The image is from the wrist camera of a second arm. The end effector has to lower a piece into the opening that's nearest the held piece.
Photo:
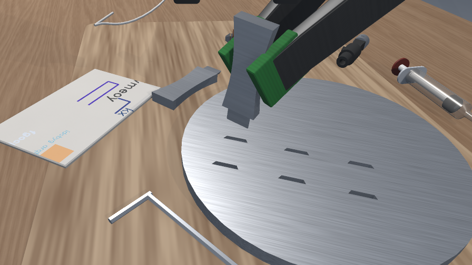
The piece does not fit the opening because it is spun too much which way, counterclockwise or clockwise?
clockwise
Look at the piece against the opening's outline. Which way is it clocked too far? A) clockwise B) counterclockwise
A
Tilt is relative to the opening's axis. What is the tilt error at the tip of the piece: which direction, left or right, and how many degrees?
Left, 4°
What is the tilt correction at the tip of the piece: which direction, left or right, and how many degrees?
Right, 4°
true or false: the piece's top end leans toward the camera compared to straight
true
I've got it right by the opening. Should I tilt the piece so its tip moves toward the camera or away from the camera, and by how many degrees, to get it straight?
Tip toward the camera, 5°
